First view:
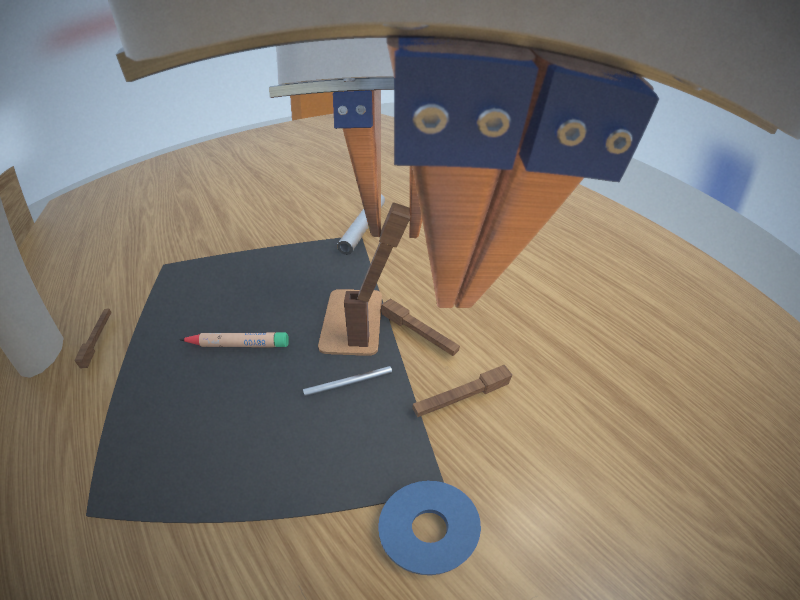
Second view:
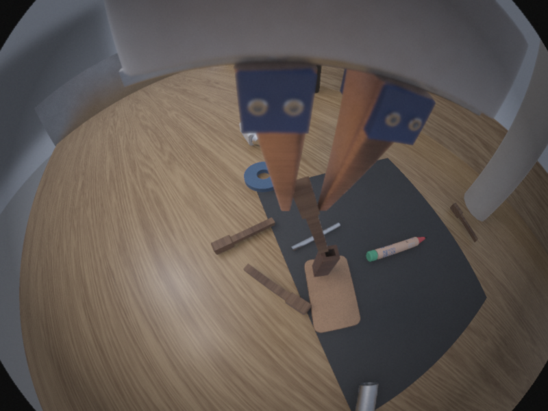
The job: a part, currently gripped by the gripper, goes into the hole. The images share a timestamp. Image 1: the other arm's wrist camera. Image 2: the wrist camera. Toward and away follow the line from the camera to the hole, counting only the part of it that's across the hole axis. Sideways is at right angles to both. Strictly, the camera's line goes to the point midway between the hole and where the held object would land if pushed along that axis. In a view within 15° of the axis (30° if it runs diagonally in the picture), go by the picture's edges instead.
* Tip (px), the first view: (363, 297)
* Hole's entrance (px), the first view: (355, 296)
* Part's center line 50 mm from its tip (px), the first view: (389, 237)
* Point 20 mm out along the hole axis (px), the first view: (354, 271)
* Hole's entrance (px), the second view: (330, 252)
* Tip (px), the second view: (323, 249)
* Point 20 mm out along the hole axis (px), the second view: (336, 240)
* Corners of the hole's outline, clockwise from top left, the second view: (324, 249), (334, 248), (335, 255), (325, 257)
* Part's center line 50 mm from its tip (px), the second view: (309, 208)
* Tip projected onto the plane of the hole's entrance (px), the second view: (322, 250)
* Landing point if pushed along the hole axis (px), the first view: (363, 299)
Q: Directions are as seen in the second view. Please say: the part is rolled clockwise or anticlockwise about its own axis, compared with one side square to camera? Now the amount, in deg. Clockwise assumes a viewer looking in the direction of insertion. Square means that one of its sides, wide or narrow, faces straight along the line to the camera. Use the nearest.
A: Hard to tell from this view: probably between 23° clockwise and 6° anticlockwise. A closer look or another angle would help.
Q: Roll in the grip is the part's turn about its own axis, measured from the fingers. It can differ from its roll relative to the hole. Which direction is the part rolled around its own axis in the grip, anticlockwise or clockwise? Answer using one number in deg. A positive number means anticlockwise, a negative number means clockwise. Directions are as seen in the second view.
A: 2
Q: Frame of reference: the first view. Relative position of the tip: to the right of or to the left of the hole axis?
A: Right
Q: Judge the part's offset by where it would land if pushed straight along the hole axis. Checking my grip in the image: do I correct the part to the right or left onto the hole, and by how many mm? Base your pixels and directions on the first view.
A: Left, 4.8 mm
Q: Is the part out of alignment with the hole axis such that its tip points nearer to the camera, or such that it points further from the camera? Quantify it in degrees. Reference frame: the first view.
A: Further, 9°
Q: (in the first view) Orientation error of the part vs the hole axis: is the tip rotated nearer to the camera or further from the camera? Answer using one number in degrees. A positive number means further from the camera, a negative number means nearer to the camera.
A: 9
